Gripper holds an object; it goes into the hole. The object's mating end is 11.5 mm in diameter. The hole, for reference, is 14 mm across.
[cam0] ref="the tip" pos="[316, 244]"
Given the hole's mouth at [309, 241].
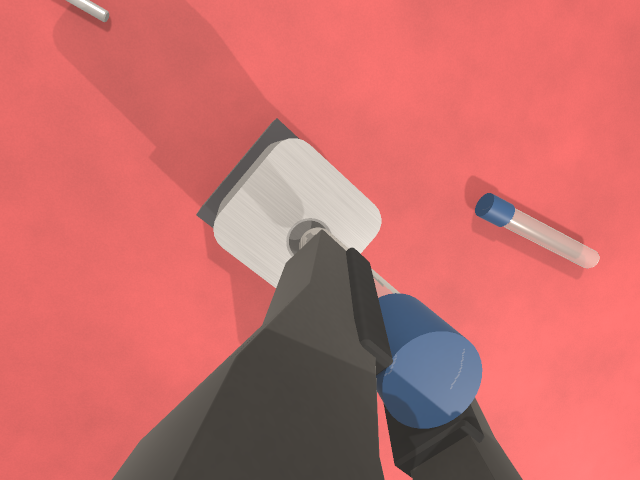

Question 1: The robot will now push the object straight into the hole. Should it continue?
Yes. It's lined up and straight, so push it straight in.
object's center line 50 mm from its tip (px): [363, 298]
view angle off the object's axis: 17°
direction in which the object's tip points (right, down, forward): [-0.20, -0.23, 0.95]
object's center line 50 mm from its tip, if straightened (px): [363, 299]
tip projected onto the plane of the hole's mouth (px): [311, 238]
